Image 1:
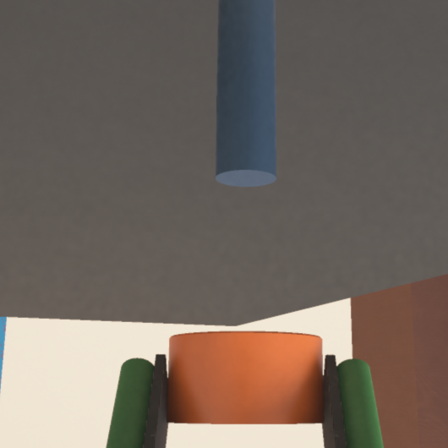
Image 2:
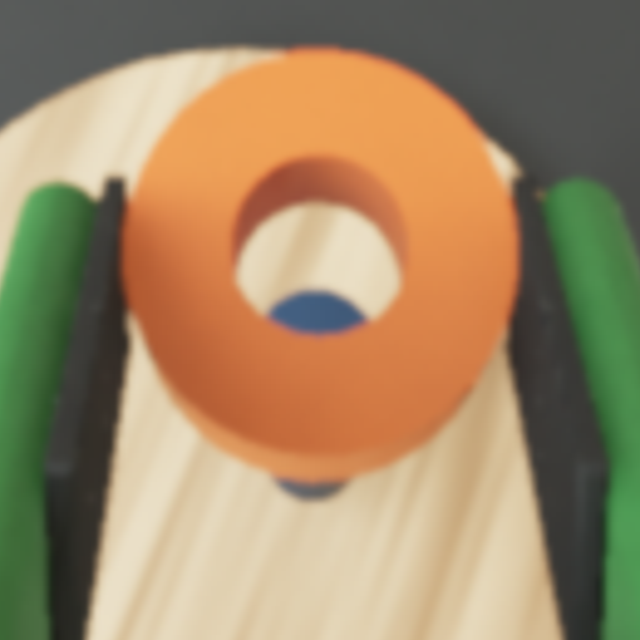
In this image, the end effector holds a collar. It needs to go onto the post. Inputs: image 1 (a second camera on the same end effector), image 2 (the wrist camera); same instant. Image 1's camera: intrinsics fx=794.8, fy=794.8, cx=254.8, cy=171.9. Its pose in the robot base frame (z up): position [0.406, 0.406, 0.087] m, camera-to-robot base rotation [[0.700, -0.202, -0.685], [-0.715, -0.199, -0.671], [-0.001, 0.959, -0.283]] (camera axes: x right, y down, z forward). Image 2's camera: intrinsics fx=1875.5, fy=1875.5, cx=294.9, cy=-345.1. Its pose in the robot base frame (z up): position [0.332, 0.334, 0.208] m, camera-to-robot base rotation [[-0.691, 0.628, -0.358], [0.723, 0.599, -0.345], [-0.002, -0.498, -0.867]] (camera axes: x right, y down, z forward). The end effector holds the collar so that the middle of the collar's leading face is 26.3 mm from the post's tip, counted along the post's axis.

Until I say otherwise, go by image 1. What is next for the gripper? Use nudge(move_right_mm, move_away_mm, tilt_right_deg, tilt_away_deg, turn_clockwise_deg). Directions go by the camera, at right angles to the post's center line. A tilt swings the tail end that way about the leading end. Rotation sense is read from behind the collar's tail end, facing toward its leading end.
nudge(-0.1, 0.0, 0, 0, 0)

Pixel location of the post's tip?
(245, 178)

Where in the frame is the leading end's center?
(245, 337)

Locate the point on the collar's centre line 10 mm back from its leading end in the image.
(245, 402)

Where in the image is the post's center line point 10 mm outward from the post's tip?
(245, 236)

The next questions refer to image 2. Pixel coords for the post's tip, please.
(316, 354)

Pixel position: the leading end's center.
(317, 286)

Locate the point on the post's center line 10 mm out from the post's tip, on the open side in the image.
(317, 331)

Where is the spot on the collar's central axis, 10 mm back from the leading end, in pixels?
(319, 253)

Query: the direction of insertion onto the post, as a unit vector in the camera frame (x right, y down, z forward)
[0.00, 0.50, 0.87]

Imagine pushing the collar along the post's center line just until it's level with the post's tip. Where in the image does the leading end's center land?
(315, 354)

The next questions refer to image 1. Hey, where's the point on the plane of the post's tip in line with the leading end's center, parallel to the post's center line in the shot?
(246, 178)
